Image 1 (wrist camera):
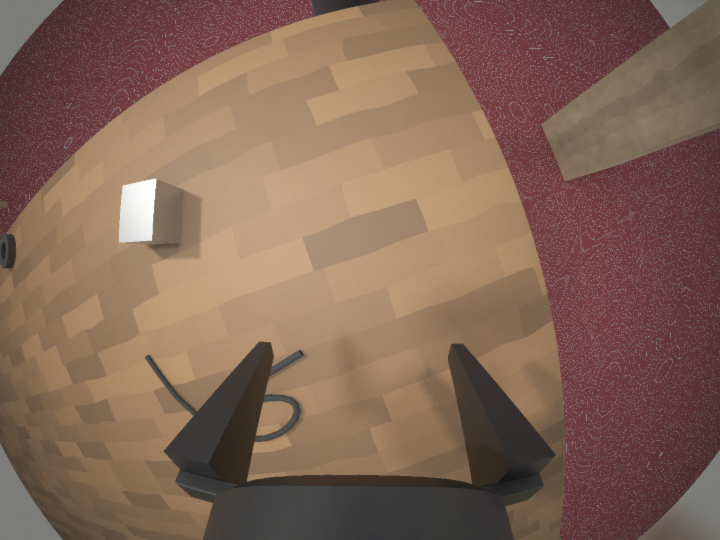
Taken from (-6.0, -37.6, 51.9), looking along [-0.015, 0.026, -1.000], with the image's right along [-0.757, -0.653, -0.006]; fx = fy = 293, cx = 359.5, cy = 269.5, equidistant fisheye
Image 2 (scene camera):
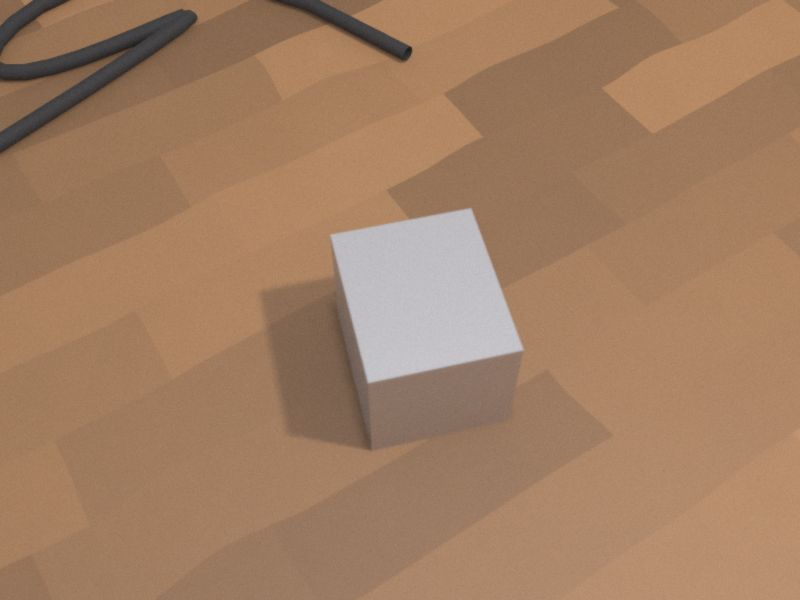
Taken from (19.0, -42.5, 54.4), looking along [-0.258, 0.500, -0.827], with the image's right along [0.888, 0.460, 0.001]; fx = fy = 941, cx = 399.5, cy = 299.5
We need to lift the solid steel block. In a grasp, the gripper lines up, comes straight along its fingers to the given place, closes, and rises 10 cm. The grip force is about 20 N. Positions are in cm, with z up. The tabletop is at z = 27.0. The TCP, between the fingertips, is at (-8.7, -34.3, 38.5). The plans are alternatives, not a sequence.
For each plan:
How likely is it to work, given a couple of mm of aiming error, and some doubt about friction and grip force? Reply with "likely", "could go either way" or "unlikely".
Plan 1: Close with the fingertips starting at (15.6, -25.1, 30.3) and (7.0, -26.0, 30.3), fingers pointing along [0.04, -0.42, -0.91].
unlikely
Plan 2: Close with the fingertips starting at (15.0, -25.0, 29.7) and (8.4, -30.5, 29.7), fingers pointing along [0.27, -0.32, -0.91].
likely
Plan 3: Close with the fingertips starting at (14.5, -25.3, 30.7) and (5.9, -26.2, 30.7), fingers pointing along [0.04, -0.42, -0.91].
unlikely
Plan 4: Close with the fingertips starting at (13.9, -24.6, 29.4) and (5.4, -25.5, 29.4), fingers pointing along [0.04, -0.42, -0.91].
unlikely
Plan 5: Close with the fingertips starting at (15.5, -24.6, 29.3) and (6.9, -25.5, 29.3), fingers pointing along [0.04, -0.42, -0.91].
unlikely
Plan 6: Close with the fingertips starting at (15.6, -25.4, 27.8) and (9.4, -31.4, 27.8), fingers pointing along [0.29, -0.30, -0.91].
likely
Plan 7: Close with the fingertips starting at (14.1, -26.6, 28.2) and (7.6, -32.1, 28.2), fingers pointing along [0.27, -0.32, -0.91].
could go either way
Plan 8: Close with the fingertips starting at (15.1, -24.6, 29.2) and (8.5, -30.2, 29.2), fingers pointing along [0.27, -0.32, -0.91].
likely
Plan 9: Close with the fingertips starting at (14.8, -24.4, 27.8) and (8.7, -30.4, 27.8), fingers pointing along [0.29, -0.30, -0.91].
likely
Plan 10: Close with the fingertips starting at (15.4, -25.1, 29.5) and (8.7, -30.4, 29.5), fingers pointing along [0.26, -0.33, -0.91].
likely
